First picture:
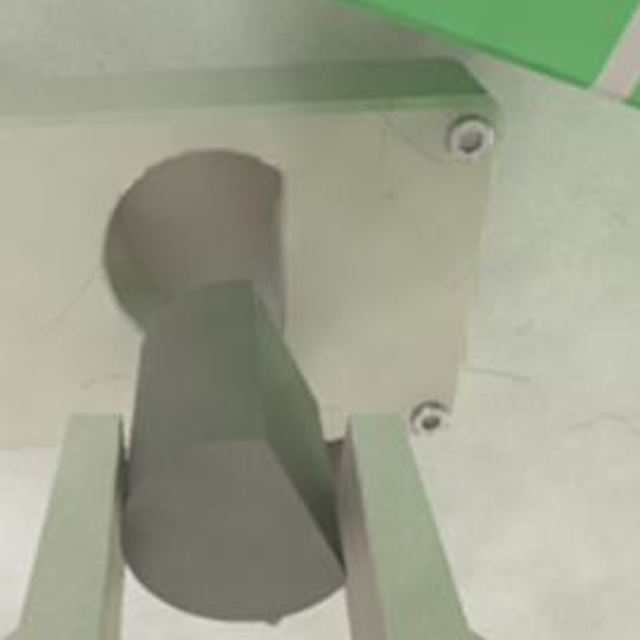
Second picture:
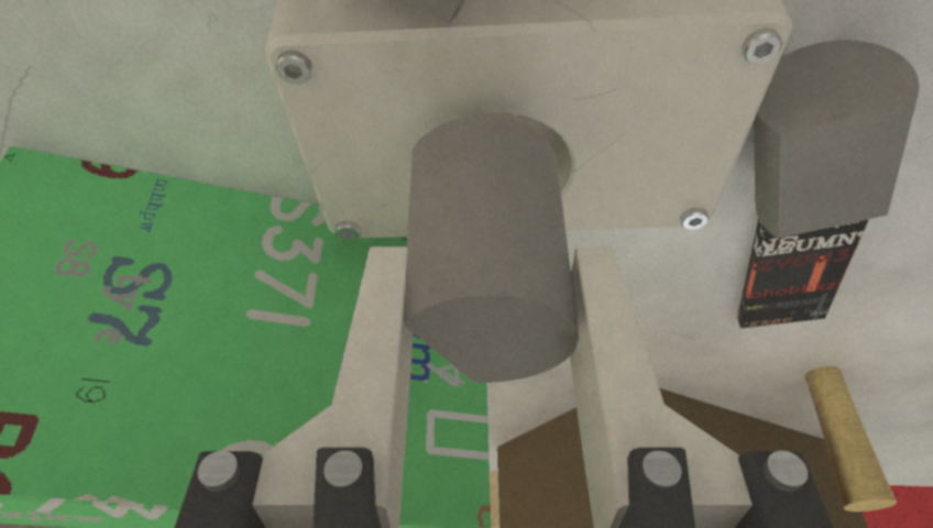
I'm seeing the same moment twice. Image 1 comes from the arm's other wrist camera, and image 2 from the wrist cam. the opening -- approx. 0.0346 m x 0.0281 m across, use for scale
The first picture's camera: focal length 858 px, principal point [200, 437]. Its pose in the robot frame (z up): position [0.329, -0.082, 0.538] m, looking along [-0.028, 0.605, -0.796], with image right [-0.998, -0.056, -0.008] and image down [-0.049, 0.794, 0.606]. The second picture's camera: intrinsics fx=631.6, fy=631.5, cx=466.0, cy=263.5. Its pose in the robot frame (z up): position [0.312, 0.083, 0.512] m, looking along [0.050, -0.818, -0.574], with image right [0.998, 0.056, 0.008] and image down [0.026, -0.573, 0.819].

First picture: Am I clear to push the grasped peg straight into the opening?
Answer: No. Roll the grasped peg 25° clockwise, as seen from its back end. Move the grasped peg 3 mm to the left and 13 mm toward the viewer. Then guide it straight in.

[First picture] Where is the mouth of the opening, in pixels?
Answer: [213, 261]

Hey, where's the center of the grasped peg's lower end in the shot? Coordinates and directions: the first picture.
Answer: [236, 367]

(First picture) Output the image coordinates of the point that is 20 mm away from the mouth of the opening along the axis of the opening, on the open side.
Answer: [213, 324]

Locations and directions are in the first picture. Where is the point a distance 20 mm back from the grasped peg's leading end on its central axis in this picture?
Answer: [239, 445]

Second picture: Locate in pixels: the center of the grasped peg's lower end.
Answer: [481, 173]

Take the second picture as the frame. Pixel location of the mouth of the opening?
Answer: [495, 174]

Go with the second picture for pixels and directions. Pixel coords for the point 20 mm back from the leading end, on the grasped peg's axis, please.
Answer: [484, 254]

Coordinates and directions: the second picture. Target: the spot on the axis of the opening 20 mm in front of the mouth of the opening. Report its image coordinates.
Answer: [498, 244]

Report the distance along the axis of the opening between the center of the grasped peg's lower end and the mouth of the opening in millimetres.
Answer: 12 mm

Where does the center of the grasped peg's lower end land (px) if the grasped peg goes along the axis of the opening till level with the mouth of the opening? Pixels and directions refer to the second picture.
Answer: [480, 133]

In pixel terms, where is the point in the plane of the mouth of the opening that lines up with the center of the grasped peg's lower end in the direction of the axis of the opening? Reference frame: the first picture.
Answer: [234, 329]

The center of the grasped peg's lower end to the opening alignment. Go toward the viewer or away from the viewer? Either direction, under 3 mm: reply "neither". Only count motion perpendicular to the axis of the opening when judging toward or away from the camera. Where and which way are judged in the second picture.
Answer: away

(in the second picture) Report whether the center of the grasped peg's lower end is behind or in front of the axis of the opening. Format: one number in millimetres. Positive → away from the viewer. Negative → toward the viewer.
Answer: -13
